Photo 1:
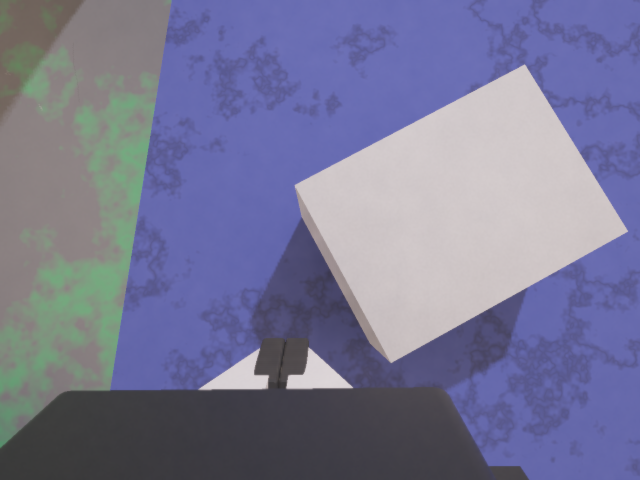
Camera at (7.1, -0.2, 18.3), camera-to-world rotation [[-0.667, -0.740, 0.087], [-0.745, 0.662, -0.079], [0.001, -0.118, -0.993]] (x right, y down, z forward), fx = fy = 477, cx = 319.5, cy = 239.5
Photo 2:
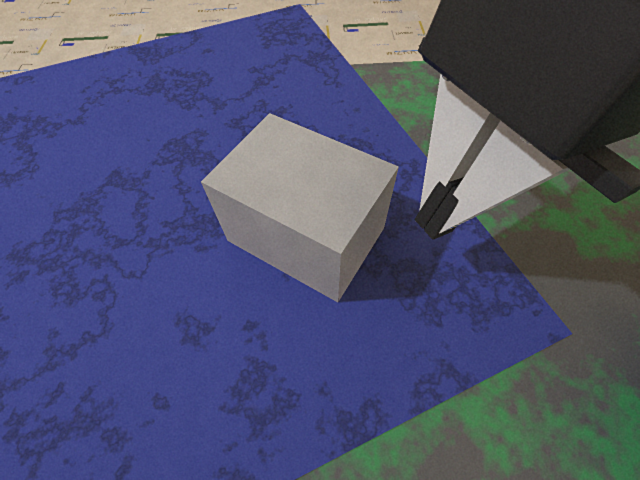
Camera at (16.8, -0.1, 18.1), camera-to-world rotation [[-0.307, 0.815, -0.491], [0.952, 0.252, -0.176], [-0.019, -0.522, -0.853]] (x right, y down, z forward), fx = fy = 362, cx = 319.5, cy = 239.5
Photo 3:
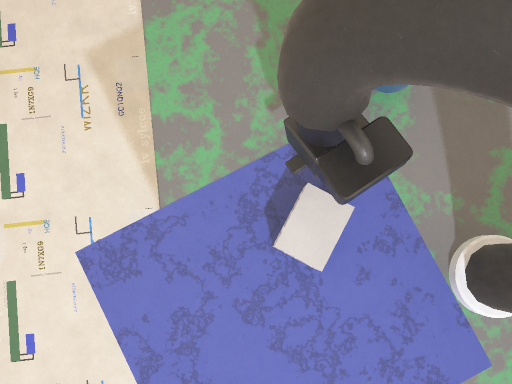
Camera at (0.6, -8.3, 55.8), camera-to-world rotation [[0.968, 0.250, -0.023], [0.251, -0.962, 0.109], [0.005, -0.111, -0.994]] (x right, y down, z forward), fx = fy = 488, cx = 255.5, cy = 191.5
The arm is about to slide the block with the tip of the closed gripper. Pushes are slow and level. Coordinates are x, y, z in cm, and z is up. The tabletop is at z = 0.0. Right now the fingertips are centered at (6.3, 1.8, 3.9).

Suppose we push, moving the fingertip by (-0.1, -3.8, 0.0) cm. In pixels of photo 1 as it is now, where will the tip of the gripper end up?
(382, 275)

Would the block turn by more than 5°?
No.
